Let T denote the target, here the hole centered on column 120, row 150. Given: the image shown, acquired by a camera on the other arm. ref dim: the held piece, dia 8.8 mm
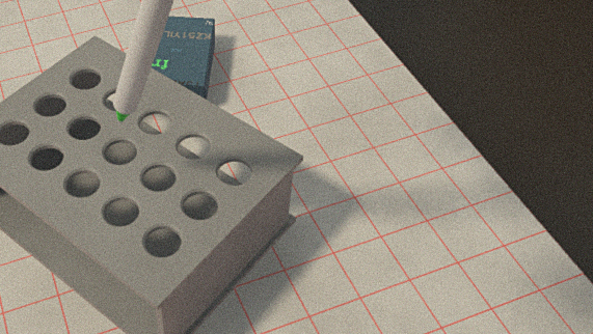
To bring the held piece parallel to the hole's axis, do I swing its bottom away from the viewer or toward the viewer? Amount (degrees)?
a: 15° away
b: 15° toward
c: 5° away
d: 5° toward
b
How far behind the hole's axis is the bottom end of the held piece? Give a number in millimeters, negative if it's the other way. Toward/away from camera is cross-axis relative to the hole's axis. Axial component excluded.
-15.2
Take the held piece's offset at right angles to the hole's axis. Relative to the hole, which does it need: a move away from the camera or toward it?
away
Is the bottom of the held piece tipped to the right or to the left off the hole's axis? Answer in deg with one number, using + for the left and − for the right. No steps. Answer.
13
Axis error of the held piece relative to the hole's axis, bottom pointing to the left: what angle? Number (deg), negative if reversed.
13
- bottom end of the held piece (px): [119, 123]
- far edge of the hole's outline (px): [118, 138]
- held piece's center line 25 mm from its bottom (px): [130, 87]
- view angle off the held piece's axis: 31°
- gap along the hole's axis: 32.2 mm
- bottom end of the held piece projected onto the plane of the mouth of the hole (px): [127, 178]
